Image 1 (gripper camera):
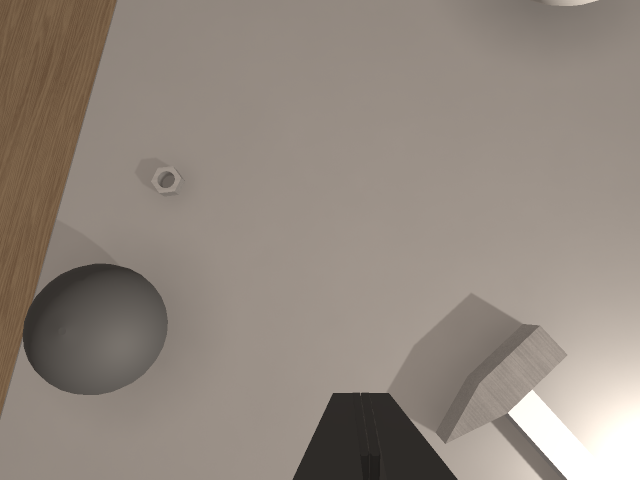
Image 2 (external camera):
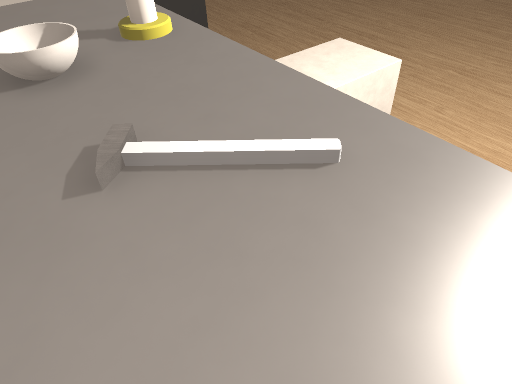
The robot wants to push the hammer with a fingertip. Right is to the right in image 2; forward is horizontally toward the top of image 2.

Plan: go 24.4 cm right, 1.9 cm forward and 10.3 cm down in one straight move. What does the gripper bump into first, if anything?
Nothing
